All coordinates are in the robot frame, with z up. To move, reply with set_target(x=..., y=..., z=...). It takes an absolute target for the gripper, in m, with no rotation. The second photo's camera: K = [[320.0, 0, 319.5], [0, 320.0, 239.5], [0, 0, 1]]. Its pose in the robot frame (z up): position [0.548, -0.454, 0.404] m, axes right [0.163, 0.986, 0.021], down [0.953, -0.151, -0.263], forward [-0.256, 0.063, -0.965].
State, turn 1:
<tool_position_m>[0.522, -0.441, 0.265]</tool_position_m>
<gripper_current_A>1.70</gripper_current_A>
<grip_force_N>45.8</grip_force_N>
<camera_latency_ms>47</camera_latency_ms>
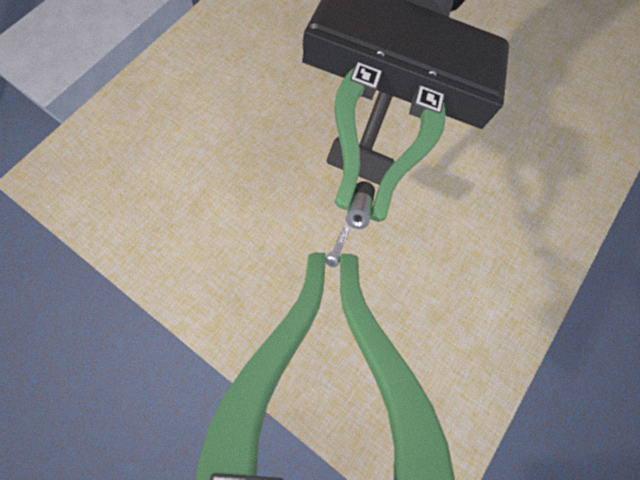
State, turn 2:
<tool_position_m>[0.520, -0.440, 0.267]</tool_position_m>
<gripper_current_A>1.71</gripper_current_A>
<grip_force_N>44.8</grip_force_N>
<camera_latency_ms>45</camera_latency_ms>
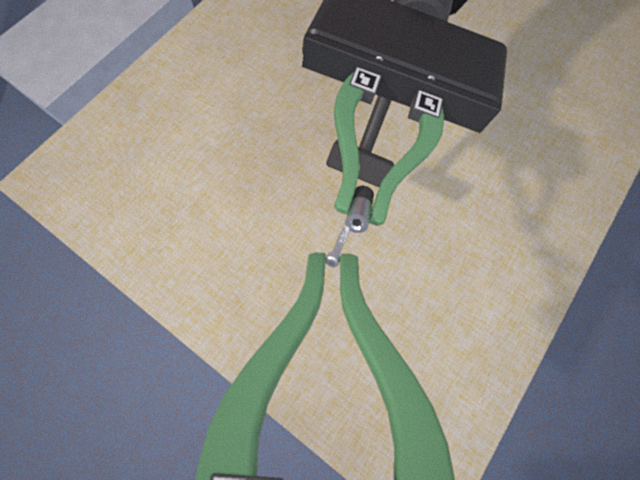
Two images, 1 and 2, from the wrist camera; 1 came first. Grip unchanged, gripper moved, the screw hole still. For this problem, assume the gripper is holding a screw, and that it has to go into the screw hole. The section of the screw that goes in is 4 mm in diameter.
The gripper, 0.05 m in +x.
set_target(x=0.570, y=-0.440, z=0.267)
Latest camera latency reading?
45 ms
